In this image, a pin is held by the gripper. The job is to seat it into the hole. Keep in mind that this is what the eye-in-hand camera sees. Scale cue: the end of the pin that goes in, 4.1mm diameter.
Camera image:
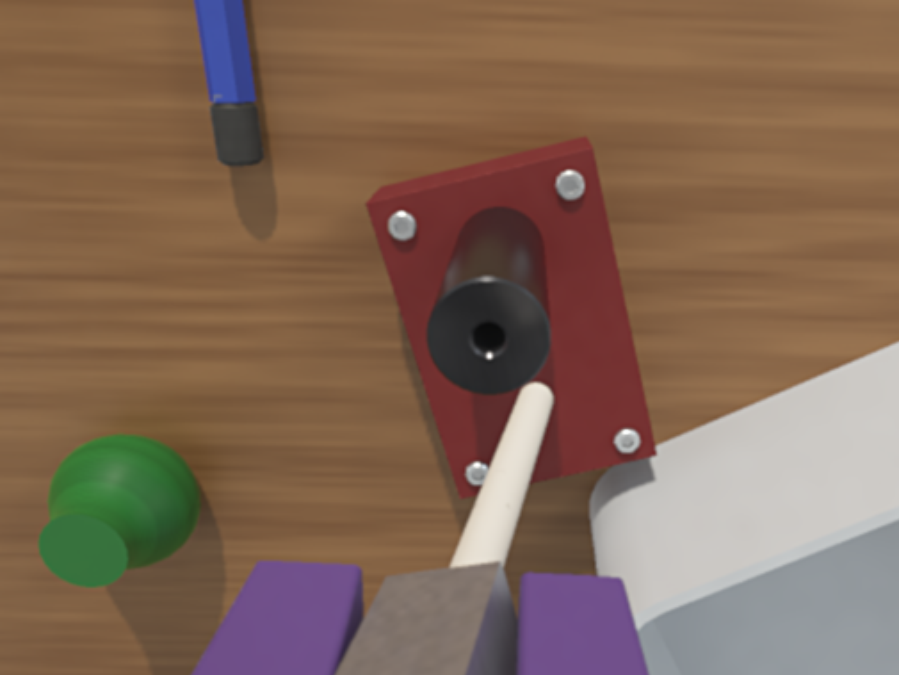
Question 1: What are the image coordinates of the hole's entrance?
[488, 338]

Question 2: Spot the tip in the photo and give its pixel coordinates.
[536, 399]

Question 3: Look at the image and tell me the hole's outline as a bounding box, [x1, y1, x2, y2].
[472, 322, 505, 354]

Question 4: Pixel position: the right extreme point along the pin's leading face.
[552, 400]

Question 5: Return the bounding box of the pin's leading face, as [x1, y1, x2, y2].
[519, 383, 552, 414]

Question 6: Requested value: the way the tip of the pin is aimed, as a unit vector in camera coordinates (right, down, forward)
[0.11, -0.37, 0.92]

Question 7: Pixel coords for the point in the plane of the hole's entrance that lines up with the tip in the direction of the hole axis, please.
[535, 362]

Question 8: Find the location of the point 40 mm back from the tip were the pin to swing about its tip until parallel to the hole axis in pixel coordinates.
[540, 604]

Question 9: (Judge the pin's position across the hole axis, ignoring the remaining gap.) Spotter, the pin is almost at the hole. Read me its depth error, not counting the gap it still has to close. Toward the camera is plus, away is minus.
-3.0 mm

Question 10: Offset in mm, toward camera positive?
-3.0 mm

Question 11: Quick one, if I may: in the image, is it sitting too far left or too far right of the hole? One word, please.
right

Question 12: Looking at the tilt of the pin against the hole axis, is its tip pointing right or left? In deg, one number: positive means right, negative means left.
8

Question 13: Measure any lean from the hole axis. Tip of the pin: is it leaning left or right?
Right.
